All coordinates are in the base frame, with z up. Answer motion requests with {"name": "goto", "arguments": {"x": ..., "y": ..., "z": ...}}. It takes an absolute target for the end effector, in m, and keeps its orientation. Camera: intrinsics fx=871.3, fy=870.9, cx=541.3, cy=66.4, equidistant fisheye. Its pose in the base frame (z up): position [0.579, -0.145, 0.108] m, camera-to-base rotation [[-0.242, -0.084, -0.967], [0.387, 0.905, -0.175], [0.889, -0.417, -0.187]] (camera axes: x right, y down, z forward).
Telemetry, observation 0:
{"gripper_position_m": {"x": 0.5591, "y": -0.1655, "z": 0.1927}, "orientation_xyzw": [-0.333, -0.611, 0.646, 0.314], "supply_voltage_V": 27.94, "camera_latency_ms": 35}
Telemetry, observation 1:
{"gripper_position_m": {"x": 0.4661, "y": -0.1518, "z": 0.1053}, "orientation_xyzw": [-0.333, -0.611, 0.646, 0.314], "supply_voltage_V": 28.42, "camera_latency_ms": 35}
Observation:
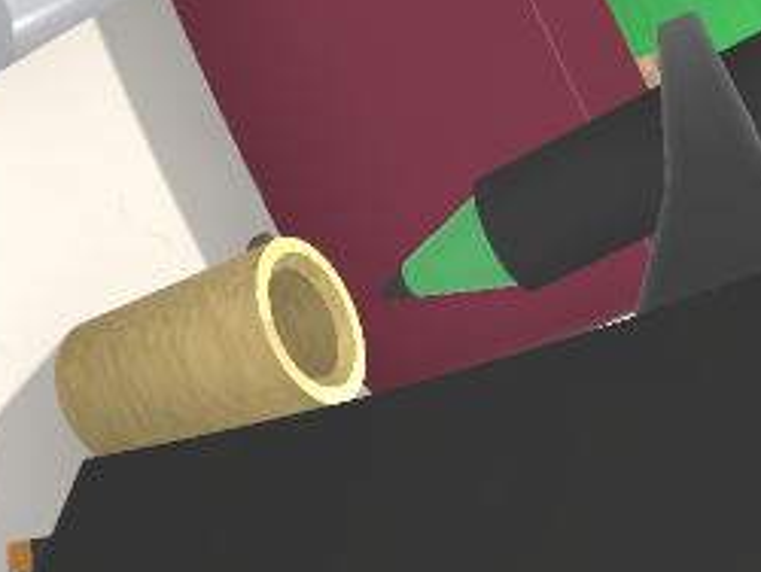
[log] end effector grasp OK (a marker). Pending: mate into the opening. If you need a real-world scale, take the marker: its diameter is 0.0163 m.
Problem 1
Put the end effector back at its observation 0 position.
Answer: {"name": "goto", "arguments": {"x": 0.5591, "y": -0.1655, "z": 0.1927}}

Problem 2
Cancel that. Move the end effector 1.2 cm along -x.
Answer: {"name": "goto", "arguments": {"x": 0.4541, "y": -0.1518, "z": 0.1053}}

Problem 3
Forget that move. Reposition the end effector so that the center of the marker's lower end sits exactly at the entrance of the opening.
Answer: {"name": "goto", "arguments": {"x": 0.4661, "y": -0.1519, "z": 0.0935}}
